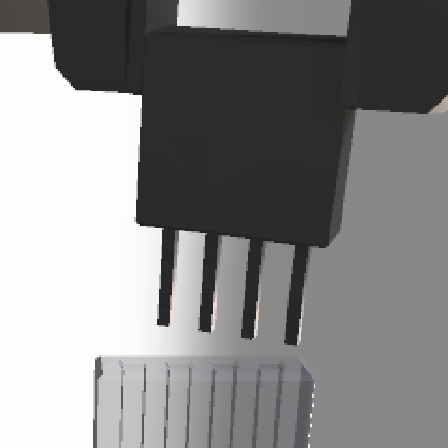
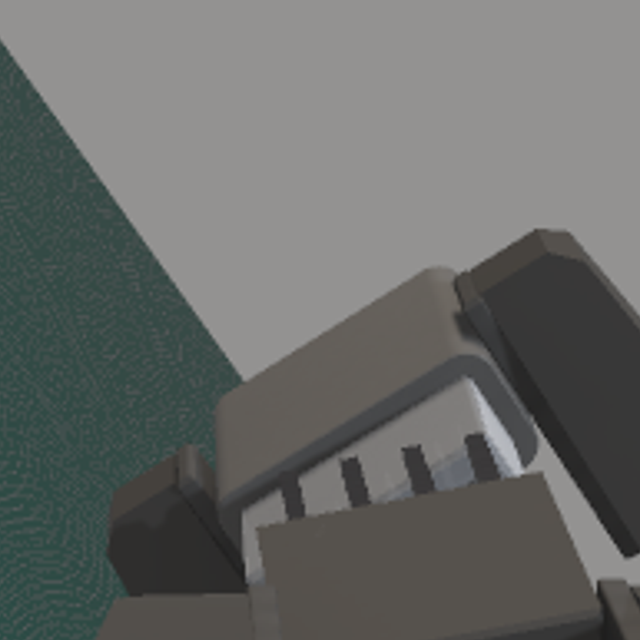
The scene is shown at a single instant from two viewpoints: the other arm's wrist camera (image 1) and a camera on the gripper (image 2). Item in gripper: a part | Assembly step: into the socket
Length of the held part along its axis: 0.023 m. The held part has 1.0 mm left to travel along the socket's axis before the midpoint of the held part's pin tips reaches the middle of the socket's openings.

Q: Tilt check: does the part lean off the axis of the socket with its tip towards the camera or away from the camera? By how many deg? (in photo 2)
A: towards, 4 degrees
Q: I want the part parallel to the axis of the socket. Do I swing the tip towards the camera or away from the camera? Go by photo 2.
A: away
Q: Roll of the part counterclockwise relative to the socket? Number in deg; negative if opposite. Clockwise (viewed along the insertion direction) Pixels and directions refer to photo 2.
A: -23
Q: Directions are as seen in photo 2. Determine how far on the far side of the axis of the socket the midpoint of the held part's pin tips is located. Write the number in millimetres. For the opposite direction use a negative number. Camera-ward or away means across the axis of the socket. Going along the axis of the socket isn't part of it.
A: -6
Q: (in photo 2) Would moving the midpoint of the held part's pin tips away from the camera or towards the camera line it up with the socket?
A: away
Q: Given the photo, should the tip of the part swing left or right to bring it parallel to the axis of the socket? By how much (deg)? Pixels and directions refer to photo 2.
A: right, 3 degrees
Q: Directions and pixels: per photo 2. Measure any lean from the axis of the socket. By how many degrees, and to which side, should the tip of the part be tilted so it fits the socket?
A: 3° to the right
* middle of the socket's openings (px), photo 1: [202, 364]
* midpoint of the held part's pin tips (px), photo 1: [227, 333]
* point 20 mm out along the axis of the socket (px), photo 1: [217, 90]
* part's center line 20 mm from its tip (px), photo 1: [251, 72]
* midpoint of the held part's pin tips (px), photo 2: [381, 460]
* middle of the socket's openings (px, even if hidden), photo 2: [389, 547]
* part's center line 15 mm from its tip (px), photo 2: [422, 598]
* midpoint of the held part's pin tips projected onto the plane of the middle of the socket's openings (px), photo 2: [379, 453]
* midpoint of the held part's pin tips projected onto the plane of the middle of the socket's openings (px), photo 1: [226, 345]
